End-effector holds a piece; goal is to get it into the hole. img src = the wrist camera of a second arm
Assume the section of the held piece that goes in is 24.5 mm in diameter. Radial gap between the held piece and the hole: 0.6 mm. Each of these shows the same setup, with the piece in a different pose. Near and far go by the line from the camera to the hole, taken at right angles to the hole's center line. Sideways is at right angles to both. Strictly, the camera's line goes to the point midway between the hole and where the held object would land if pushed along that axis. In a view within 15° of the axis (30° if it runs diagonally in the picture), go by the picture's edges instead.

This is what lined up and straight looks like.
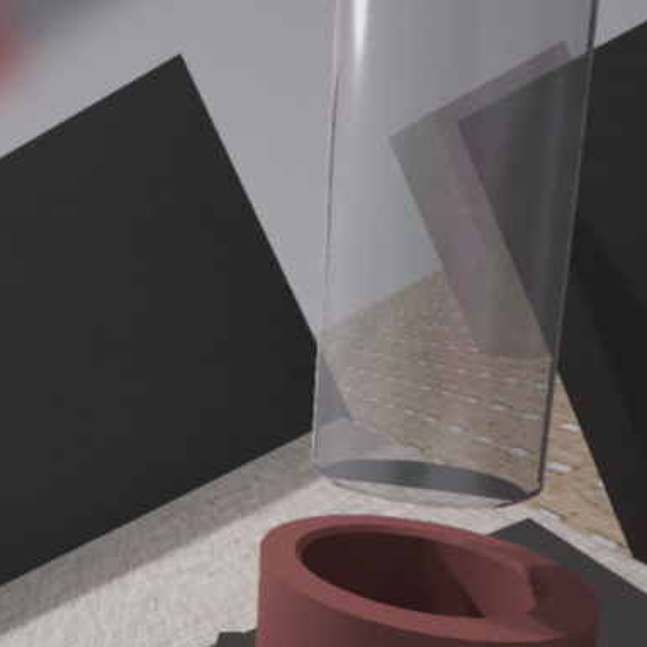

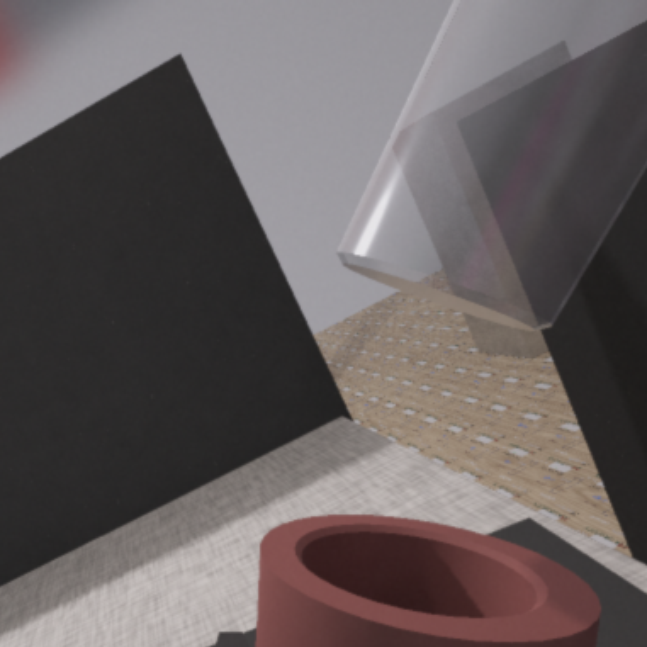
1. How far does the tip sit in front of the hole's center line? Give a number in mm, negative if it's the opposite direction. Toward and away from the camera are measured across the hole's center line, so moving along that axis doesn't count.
-2.2

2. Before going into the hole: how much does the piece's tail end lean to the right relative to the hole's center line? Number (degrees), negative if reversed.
+22

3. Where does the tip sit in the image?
x=432, y=295

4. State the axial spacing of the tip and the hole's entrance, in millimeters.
32.8 mm

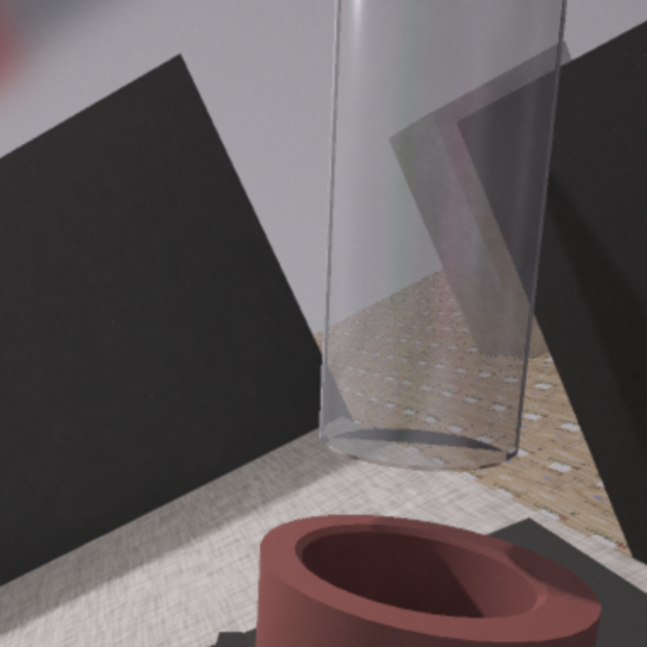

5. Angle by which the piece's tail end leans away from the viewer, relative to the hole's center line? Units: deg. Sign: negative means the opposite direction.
-4

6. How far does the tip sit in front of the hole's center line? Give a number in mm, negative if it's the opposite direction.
-12.5

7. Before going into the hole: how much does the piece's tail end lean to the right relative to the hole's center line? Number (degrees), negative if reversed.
0

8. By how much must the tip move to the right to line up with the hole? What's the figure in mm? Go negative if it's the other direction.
+0.9

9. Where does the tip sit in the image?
x=411, y=447

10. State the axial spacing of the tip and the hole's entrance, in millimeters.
12.2 mm

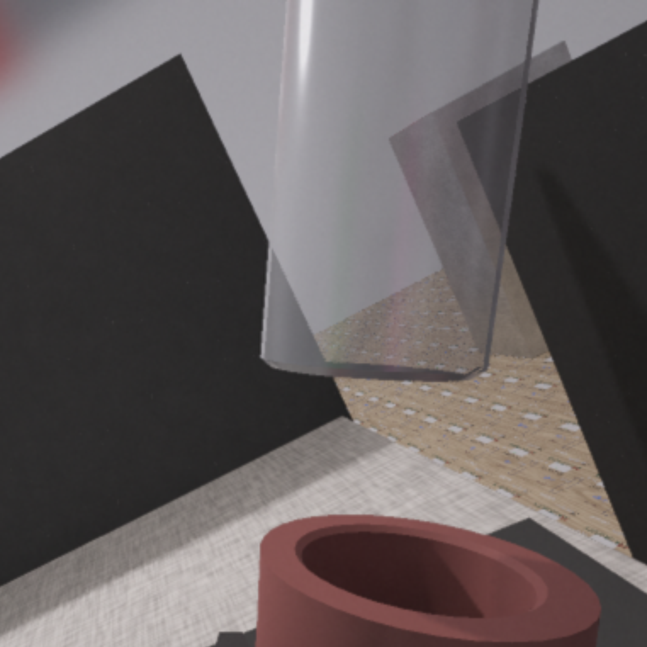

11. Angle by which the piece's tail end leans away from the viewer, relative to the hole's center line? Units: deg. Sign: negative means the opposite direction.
0

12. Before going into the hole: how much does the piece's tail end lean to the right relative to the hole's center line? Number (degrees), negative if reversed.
+2

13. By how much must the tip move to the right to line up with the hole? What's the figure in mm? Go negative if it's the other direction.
+6.5

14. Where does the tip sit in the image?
x=365, y=370

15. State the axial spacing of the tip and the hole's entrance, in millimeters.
24.0 mm

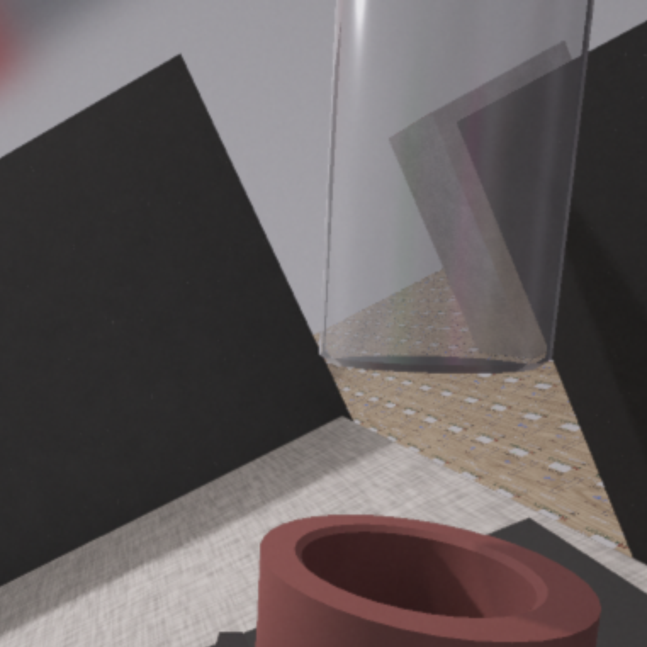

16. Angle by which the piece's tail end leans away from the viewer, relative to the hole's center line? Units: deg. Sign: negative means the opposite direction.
-2

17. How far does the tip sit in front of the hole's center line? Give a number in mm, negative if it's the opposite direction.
-2.4

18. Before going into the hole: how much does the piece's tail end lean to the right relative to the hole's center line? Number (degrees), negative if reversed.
0

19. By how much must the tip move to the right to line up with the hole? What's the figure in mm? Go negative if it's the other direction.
+0.2

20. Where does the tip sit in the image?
x=425, y=363

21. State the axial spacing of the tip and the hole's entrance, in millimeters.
24.8 mm

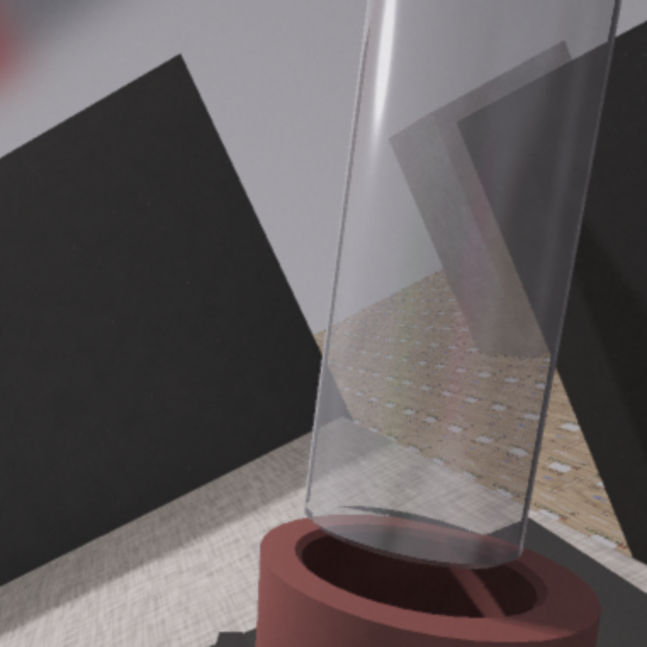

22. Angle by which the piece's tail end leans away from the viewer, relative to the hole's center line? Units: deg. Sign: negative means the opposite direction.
+3

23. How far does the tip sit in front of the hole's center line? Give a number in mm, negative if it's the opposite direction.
-1.6

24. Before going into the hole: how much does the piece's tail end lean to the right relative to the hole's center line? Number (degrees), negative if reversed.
+3

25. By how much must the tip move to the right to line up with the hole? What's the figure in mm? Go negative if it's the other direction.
+1.0

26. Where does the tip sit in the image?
x=403, y=532

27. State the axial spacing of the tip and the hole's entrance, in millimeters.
3.1 mm

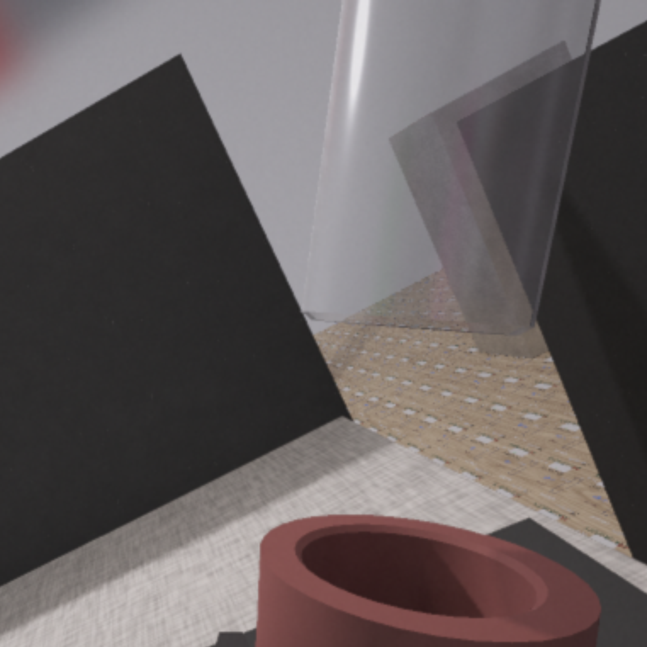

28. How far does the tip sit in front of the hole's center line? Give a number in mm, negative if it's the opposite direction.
-0.3

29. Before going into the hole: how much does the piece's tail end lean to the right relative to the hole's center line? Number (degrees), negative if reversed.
+5

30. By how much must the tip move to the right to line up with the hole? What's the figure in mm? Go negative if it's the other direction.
+2.3

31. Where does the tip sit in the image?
x=407, y=327

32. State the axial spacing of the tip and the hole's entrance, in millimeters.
29.1 mm

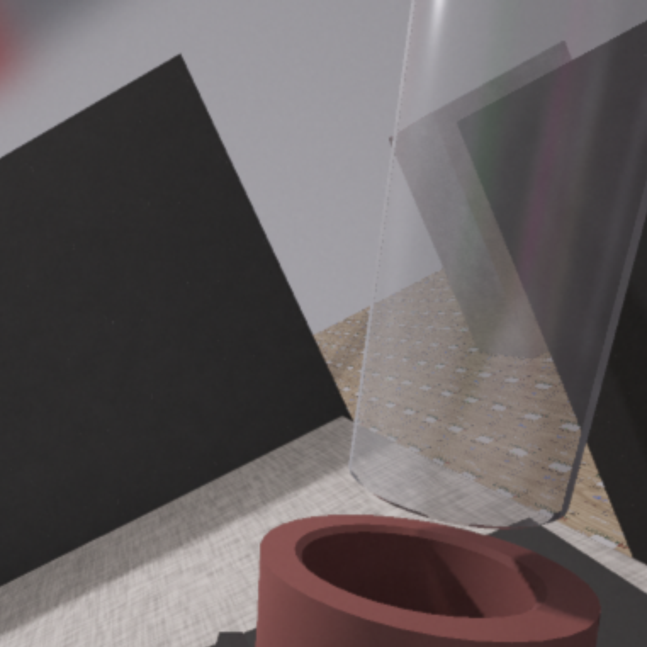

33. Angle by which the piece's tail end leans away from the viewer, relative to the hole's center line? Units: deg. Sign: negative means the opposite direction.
-7

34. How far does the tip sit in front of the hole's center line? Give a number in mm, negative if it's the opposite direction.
-7.0

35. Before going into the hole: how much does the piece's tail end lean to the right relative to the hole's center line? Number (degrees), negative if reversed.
+4

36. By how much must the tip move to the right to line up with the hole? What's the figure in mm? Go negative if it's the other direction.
-3.5

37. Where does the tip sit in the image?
x=448, y=487

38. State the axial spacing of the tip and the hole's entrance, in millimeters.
8.4 mm
